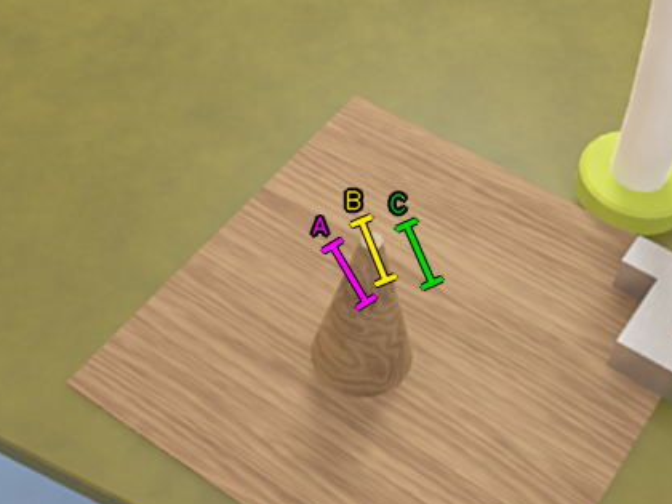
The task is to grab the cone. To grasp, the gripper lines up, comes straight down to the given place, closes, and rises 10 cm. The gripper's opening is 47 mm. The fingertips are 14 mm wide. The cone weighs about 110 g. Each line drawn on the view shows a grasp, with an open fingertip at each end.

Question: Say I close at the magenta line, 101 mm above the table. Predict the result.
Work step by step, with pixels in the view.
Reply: Open fingertips: [332, 245] and [366, 302]
Way in: clear.
The fingers overlap it by 14 mm from their tips.
They meet a corner or a slope.
That's too steep for friction to hold.
Answer: It slips out as the fingers close.
